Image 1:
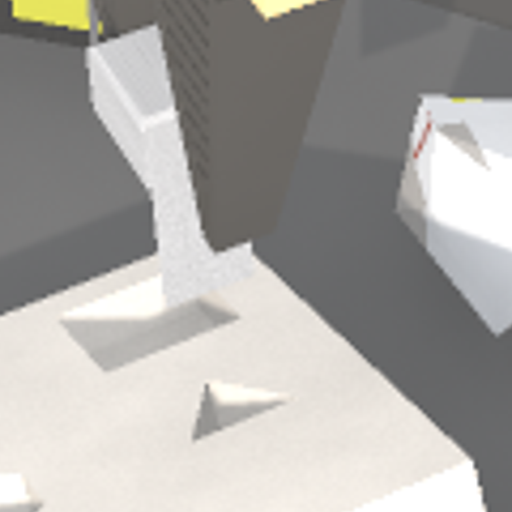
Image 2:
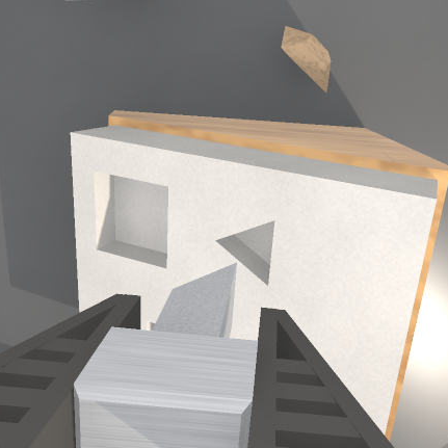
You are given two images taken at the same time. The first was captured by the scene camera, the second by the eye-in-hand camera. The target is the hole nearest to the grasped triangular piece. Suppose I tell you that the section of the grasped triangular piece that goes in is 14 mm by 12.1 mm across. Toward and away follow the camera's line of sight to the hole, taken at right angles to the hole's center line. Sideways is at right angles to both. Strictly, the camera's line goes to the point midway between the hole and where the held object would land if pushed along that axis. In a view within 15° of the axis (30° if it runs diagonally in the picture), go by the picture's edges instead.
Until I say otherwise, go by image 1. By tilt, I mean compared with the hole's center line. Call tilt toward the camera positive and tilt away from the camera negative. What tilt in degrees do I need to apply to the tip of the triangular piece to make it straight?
+18°
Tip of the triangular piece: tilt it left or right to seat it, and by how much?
Right by 6°
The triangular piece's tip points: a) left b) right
a
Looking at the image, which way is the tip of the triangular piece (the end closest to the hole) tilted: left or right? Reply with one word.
left
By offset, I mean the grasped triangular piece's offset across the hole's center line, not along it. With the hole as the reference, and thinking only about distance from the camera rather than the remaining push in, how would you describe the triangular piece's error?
Closer to the camera than the target
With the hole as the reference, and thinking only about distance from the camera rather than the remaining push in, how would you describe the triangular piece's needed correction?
Further from the camera
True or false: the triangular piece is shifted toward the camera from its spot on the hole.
True
